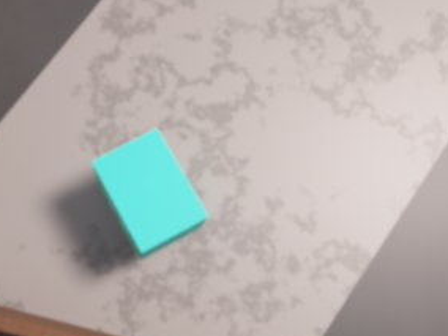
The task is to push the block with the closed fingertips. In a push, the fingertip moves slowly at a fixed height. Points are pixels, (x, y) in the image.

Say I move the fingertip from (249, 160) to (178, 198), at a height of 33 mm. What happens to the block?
It slides, and turns clockwise by about 30° (seen from above).
